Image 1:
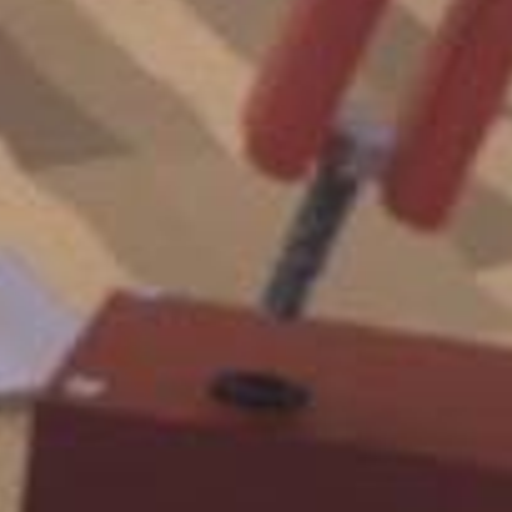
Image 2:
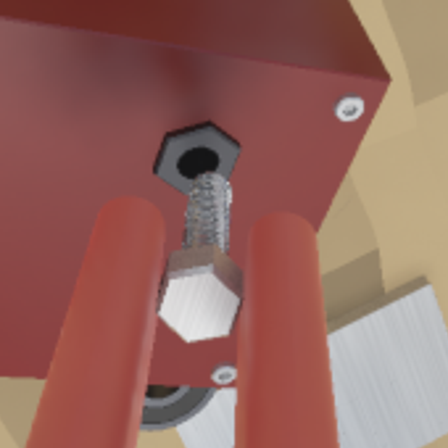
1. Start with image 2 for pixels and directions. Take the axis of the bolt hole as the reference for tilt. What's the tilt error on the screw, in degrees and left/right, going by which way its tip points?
9° right

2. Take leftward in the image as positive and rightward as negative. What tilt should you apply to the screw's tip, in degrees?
9°

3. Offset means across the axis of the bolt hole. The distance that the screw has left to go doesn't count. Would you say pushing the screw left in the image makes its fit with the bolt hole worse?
No

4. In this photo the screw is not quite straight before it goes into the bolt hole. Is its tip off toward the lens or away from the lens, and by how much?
Away from the lens, 18°

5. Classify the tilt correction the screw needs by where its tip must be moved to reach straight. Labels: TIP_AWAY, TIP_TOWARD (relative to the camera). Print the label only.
TIP_TOWARD

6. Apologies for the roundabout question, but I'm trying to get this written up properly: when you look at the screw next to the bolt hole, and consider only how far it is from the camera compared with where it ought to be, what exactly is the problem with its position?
It's too close to the camera

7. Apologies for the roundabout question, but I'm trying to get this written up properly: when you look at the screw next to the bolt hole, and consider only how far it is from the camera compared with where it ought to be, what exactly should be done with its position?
Move it farther from the camera
